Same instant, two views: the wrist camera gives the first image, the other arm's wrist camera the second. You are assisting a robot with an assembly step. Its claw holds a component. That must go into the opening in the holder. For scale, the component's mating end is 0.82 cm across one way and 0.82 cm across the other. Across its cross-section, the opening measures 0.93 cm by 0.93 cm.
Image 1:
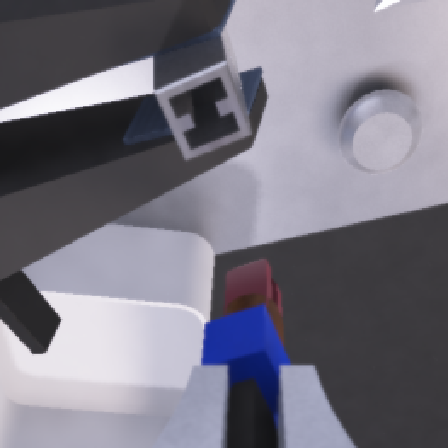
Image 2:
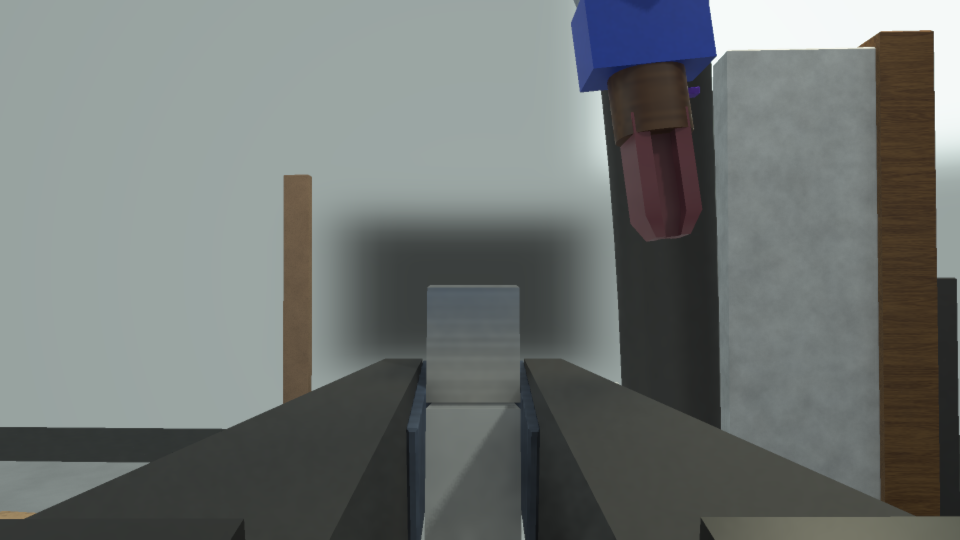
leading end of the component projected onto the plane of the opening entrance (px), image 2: [670, 288]
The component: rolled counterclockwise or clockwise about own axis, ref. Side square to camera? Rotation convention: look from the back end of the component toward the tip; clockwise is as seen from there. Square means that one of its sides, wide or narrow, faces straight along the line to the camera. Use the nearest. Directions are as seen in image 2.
counterclockwise
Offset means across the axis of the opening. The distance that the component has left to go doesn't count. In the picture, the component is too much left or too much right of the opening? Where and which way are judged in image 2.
Too much right
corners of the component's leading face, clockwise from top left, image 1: [237, 267], [261, 259], [270, 280], [246, 288]
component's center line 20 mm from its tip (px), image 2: [649, 104]
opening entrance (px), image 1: [205, 115]
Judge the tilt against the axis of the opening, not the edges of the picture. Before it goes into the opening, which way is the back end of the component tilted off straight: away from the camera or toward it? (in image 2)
The back end is tilted 5° toward the camera.
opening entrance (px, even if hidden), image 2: [473, 289]
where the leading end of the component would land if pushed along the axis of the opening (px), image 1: [250, 251]
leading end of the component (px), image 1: [253, 273]
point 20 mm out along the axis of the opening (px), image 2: [473, 158]
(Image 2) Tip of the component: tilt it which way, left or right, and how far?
6° to the left
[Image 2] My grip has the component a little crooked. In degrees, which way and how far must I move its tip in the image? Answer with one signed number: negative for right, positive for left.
6°
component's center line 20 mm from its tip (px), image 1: [253, 337]
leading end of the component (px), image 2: [667, 237]
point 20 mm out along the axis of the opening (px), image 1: [212, 178]
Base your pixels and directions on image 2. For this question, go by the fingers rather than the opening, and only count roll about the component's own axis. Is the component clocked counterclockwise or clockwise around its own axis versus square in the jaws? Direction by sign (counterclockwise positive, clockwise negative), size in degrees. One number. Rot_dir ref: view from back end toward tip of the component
+21
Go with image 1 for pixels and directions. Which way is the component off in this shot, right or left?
It's off to the right.
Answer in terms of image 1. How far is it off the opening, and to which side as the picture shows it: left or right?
4.4 mm to the right
